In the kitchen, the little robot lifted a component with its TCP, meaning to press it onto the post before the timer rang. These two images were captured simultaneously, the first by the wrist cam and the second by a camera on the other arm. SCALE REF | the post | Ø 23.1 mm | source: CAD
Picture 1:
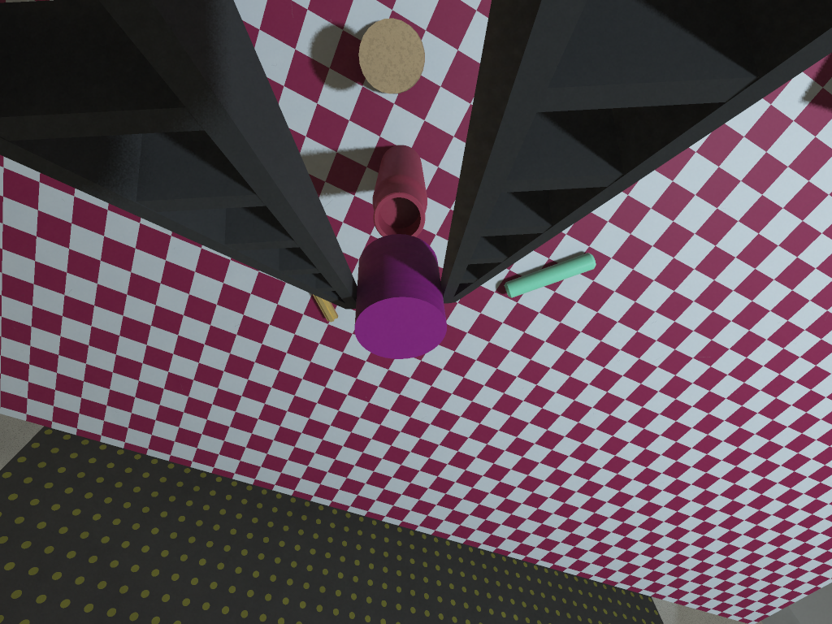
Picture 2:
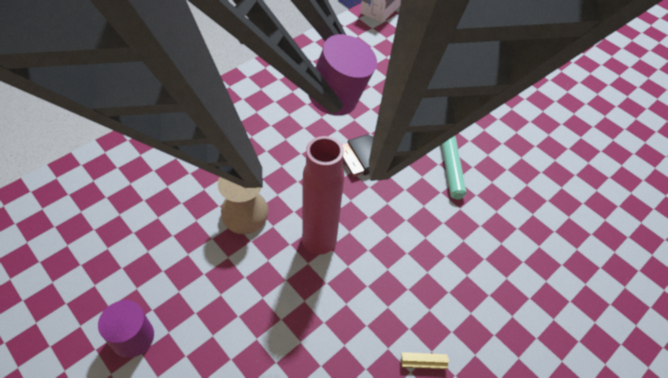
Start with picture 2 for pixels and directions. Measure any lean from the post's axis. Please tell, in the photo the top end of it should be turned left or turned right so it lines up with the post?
left
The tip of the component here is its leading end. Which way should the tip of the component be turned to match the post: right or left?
Right
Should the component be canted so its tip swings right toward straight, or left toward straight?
Right
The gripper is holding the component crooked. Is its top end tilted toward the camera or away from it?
toward
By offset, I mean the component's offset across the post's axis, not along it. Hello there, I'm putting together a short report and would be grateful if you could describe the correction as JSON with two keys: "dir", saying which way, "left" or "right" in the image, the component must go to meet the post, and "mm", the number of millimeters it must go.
{"dir": "left", "mm": 1.9}
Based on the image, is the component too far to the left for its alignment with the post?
No
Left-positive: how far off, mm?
-1.9 mm
